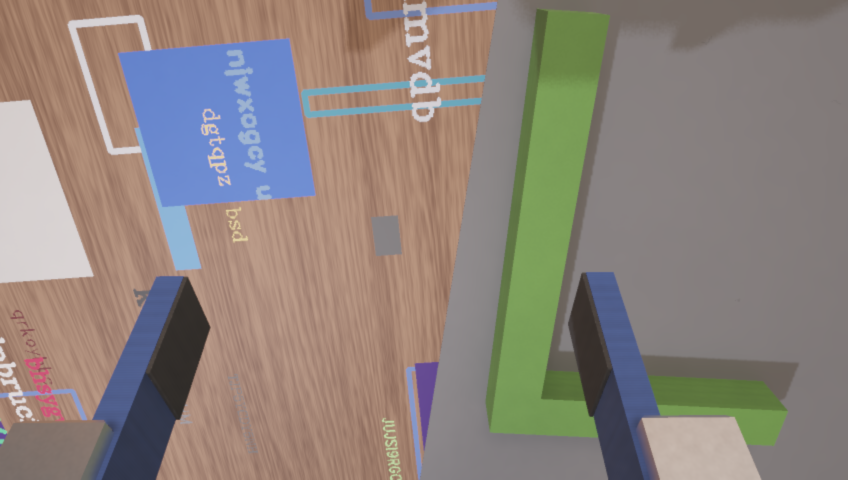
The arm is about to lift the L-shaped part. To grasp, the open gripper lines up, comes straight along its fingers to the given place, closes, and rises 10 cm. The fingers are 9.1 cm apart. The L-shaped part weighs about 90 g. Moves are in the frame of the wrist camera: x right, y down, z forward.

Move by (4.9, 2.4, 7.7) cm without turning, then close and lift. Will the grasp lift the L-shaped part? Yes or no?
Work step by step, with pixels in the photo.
Open fingertips: (408, 343) and (649, 340)
Their height above the table: 2.5 cm
Way in: clear.
Between the pads: nothing. They close 0.3 cm short of it.
Answer: No

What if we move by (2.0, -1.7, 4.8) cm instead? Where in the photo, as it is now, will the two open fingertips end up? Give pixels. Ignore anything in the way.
(320, 234) and (597, 231)

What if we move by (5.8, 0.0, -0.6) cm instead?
(440, 305) and (833, 301)
